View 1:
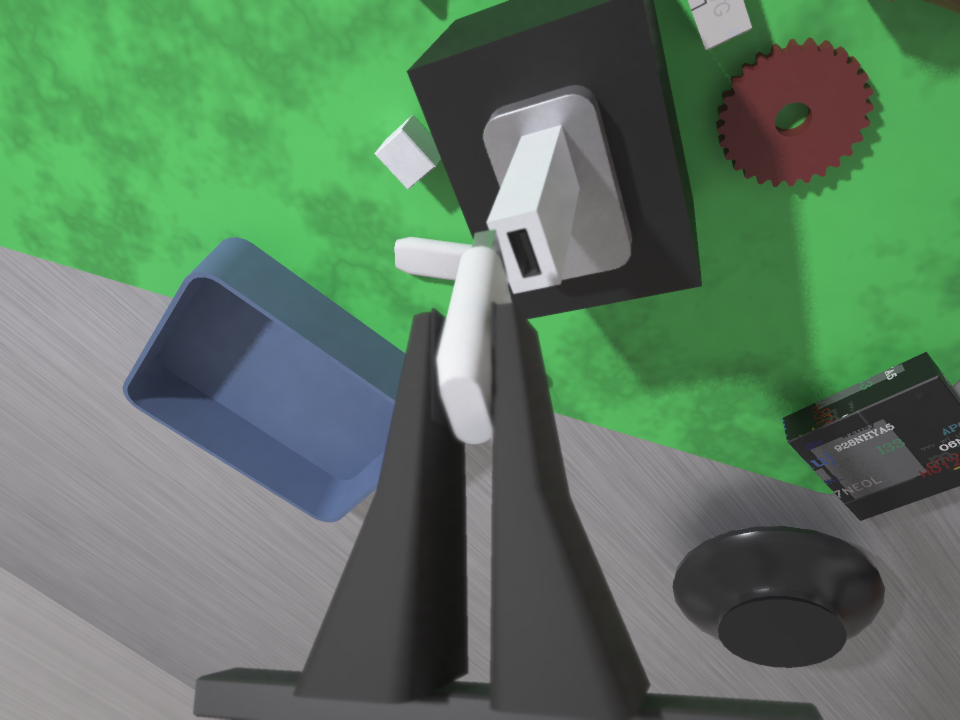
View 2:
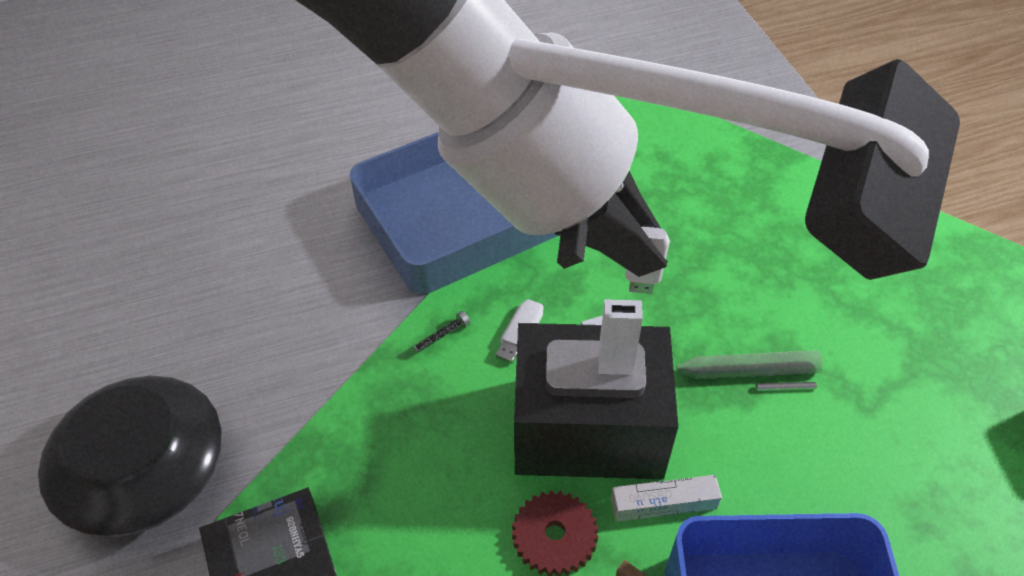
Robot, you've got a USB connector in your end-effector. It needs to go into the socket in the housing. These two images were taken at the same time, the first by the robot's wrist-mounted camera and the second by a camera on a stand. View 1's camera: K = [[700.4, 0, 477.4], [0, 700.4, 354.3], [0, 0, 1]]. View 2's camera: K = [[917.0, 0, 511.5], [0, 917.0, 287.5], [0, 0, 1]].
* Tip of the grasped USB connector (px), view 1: (492, 256)
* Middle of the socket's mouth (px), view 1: (524, 253)
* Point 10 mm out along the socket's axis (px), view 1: (517, 276)
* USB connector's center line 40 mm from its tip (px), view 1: (473, 373)
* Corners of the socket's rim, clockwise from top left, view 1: (505, 232), (526, 227), (542, 274), (522, 278)
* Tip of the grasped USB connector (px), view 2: (640, 289)
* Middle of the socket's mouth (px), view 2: (623, 309)
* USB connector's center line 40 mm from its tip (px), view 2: (649, 244)
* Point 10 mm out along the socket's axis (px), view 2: (625, 297)
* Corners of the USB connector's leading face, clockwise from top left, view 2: (628, 284), (652, 287), (652, 294), (628, 292)
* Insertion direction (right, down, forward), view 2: [0.01, 0.62, 0.79]
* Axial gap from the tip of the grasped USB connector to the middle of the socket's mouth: 13.1 mm
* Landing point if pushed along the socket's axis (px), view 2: (637, 305)
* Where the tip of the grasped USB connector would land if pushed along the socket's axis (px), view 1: (502, 227)
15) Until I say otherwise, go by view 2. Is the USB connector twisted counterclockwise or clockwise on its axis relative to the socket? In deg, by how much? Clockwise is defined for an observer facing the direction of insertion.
Clockwise, 6°
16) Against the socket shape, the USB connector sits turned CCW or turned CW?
CW
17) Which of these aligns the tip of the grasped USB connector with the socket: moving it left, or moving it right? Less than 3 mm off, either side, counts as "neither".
Left
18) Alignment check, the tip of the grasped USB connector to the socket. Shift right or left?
Left
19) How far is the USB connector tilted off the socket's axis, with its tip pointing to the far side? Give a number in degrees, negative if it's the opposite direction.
6
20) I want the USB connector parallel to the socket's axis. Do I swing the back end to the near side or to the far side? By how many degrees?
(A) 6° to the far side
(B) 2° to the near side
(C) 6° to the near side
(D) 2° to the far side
A
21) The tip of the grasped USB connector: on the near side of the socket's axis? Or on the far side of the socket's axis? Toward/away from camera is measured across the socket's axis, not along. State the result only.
Far side
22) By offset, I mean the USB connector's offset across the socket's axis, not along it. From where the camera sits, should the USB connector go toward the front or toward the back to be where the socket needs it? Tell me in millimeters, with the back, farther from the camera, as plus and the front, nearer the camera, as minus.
-3.9 mm
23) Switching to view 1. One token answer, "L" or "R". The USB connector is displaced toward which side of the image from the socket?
L
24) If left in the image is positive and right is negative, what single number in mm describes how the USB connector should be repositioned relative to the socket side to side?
-6.4 mm
